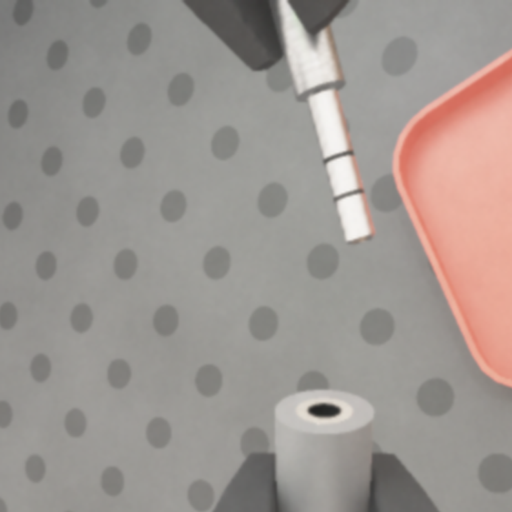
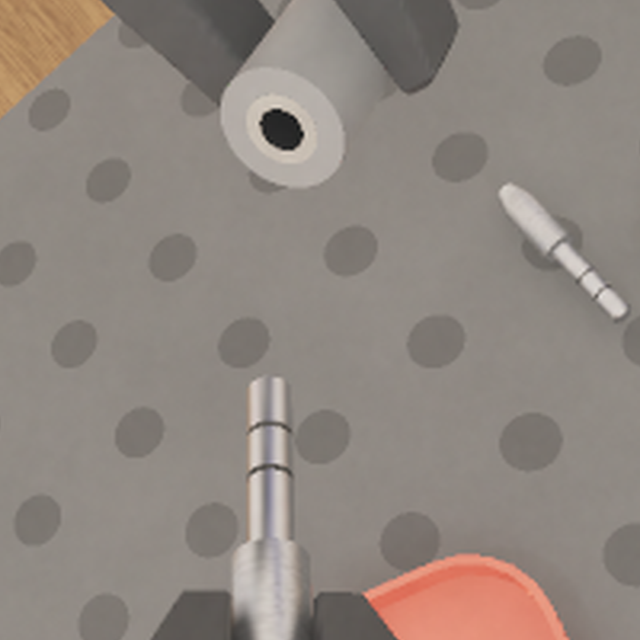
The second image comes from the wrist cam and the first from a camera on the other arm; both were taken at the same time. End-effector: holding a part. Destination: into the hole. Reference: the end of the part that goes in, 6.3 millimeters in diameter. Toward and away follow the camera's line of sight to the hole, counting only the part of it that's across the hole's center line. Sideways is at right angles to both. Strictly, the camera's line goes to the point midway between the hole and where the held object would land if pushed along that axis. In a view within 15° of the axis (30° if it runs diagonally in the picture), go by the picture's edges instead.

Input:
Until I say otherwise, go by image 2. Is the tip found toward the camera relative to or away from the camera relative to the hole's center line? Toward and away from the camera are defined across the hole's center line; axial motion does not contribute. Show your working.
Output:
Image 2: tip at (269, 386), hole at (281, 129)
Image 1: tip at (361, 242), hole at (324, 410)
Let g be the gap along the axis, d the offset away from image 2's camera, and s the offset to the right in image 2
s ≈ 18.0 mm
In image 2 it looks 29.4 mm out along the axis: 0.66 g + 0.75 d - 0.06 s = 29.4
In image 1 it looks 7.0 mm across the axis (right is positive): 0.9 d - 0.44 s = 7.0
Solving: g = 27.3 mm, d = 16.6 mm
So: Away

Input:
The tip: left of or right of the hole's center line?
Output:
Right
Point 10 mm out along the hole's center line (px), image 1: (325, 362)
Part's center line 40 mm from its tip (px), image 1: (306, 38)
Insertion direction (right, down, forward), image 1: [0.00, 0.88, 0.47]
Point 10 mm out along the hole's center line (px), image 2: (253, 171)
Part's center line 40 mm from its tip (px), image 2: (271, 626)
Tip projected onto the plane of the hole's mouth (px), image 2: (338, 268)
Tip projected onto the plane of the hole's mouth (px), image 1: (356, 364)

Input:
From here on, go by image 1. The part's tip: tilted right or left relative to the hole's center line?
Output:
Right
